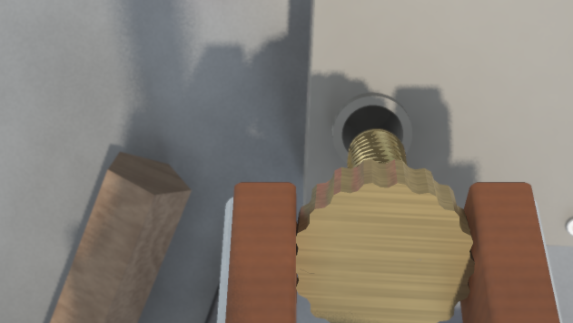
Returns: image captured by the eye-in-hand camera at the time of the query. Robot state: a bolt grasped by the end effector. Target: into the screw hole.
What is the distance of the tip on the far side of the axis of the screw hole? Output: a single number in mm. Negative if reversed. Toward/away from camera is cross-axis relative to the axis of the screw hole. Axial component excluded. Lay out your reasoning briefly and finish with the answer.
Tip at [376, 154], screw hole at [372, 134]
Gap along the axis ≈ 9.5 mm
Pushed straight in, it lands at [372, 140]
Its miss has a component of 5.3 px further from the camera
Scale that way ≈ 4.42 px/mm
Offset = 5.3 / 4.42 = 1.2 mm
Answer: 1.2
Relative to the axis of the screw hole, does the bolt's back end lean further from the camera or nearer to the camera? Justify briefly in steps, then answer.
Tip at [376, 154]
30 mm back along its center line: [380, 225]
If it were straight, that would be at [390, 212]
The difference has a component of 10.9 px further from the camera
At about 5.44 px/mm, that's 10.9 / 5.44 = 2.0 mm
Its back end leans asin(2.0 / 30) = 4° that way, so its tip points nearer to the camera
Answer: Further
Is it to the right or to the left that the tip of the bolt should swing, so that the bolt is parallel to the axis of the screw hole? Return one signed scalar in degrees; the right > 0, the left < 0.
-4
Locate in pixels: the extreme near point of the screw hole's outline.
[365, 106]
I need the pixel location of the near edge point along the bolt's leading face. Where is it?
[369, 129]
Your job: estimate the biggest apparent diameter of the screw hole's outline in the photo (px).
61
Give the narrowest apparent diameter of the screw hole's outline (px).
58
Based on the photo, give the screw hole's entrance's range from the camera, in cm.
17.9 cm
